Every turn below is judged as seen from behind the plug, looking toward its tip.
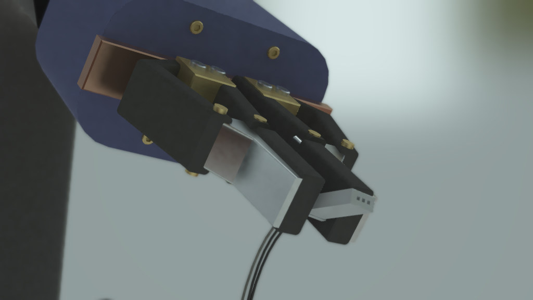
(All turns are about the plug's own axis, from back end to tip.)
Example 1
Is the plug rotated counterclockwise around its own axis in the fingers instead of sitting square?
Yes
